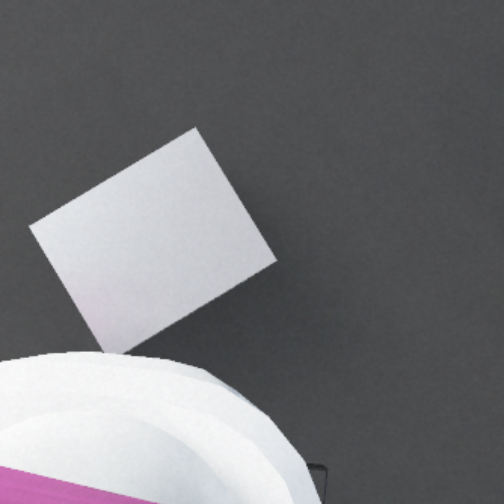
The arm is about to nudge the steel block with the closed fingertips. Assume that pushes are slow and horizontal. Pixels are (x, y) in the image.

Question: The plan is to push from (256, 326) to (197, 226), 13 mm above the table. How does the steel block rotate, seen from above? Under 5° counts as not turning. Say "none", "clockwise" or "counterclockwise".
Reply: counterclockwise
